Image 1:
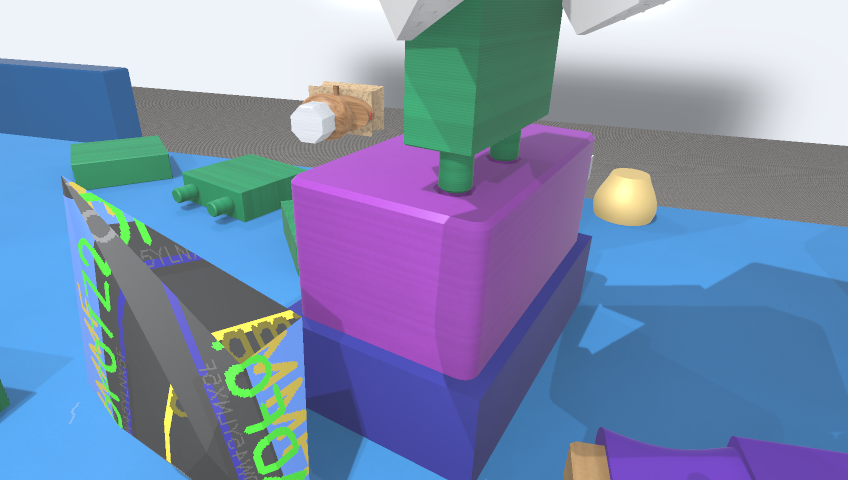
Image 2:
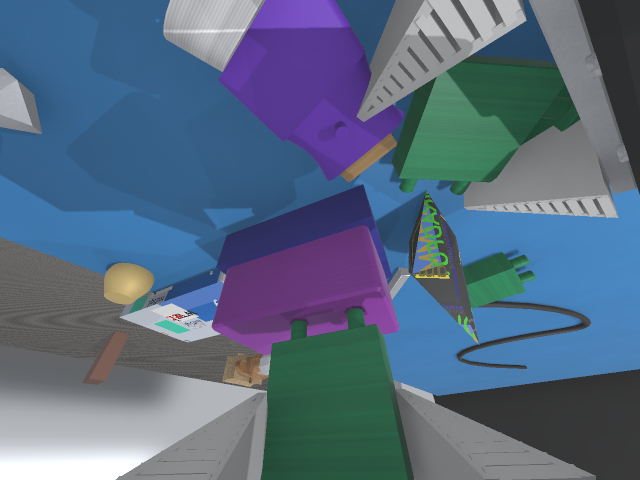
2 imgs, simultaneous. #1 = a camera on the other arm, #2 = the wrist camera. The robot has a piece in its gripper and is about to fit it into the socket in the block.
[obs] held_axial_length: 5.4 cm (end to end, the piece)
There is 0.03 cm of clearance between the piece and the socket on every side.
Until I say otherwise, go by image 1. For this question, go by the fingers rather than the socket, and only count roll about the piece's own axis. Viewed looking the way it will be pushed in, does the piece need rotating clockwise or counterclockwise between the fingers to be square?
clockwise
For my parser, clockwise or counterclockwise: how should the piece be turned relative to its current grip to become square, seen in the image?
clockwise
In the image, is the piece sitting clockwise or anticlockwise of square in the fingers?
anticlockwise
